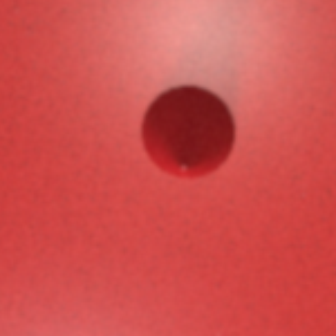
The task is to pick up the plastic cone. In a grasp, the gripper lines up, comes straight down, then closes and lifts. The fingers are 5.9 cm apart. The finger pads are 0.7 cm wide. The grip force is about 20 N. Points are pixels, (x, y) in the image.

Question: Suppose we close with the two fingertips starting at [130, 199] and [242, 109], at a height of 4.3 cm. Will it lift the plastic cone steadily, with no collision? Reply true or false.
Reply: true
